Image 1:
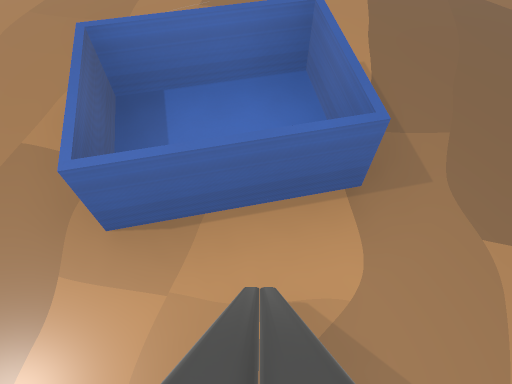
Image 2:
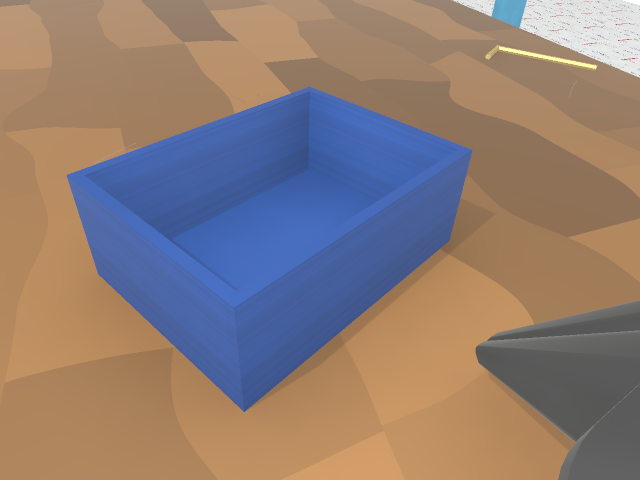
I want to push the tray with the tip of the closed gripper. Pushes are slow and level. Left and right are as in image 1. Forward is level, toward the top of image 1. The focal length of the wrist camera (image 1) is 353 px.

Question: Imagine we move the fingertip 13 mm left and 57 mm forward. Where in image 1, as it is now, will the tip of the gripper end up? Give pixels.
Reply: [228, 159]

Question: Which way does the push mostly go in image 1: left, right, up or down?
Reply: up

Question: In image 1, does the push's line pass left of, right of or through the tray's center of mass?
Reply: Through it

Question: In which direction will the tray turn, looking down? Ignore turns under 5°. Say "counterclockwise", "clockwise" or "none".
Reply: none
